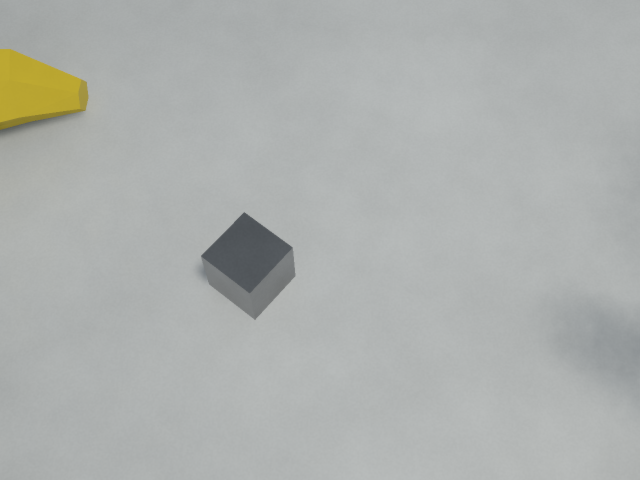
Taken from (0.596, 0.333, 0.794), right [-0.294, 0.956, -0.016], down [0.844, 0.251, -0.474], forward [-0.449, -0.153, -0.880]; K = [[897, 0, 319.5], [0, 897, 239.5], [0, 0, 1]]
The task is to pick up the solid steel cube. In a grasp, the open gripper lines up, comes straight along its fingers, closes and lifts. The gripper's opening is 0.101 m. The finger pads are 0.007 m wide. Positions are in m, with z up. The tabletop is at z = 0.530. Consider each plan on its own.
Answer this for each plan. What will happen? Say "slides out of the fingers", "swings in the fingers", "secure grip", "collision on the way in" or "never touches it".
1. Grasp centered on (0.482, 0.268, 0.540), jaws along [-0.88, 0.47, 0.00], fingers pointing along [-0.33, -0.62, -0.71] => secure grip
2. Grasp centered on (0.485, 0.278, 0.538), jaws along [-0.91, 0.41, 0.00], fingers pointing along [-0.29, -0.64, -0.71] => secure grip
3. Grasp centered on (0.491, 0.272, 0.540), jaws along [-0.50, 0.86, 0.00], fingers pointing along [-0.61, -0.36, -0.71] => slides out of the fingers
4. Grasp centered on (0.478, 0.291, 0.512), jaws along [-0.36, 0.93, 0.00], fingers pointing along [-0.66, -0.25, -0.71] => collision on the way in
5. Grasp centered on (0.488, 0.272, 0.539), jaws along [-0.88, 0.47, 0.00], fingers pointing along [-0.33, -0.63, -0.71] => secure grip
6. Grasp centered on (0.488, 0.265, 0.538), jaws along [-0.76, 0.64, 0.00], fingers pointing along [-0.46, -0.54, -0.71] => secure grip
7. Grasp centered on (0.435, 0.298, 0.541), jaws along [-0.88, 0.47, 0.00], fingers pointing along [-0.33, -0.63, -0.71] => collision on the way in
